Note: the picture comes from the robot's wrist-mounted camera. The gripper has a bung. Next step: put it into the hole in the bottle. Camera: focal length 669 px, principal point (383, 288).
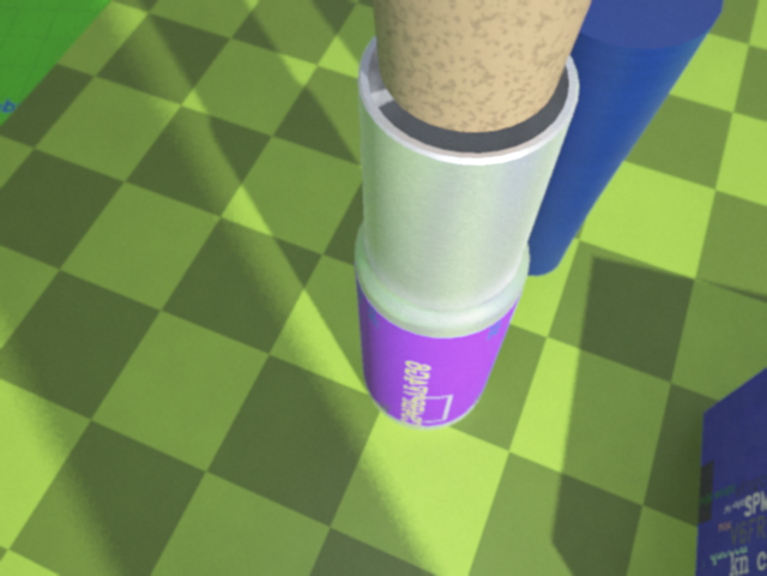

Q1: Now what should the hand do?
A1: It's lined up and straight, so guide it straight in.
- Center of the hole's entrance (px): (468, 74)
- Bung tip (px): (468, 62)
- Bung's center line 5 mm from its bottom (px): (472, 33)
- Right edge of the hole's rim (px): (569, 86)
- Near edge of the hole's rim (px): (456, 152)
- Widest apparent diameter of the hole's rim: 201 px
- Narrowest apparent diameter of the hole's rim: 147 px
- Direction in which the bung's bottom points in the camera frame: [0.00, 0.47, 0.88]
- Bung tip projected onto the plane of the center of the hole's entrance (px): (466, 73)
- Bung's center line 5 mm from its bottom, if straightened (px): (472, 33)
